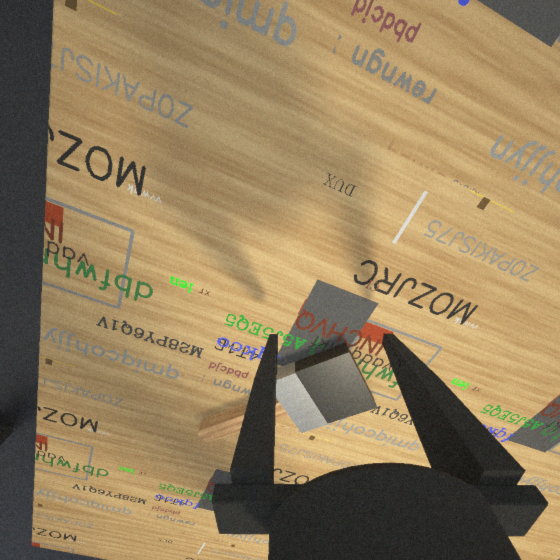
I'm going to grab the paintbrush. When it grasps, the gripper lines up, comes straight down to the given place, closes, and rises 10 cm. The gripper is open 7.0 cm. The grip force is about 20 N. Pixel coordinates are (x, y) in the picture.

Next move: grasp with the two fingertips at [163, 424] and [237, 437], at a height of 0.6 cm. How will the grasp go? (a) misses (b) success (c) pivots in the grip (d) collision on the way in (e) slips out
e
